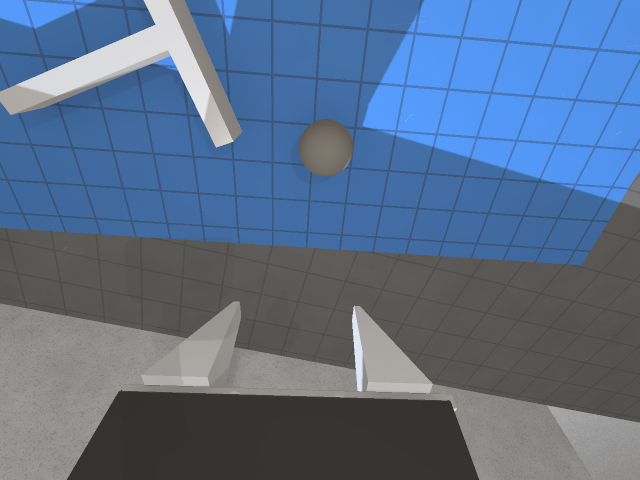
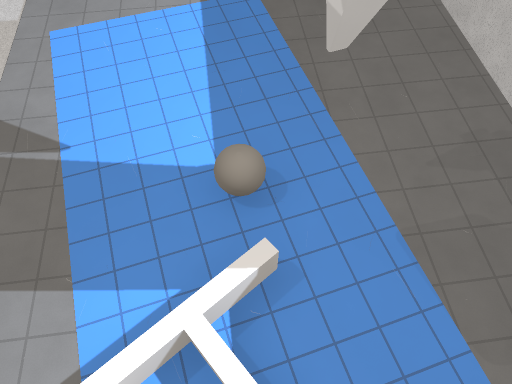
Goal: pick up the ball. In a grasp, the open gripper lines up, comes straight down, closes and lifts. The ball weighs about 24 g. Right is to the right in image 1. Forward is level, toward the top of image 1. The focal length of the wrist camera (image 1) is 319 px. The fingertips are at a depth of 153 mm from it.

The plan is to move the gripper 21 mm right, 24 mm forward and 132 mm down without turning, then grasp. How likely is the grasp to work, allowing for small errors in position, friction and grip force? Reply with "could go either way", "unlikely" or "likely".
could go either way

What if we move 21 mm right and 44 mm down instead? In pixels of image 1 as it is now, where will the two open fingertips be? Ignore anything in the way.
(291, 256) and (381, 259)

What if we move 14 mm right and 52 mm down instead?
(281, 249) and (368, 253)

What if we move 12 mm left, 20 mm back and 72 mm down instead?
(248, 257) and (325, 260)
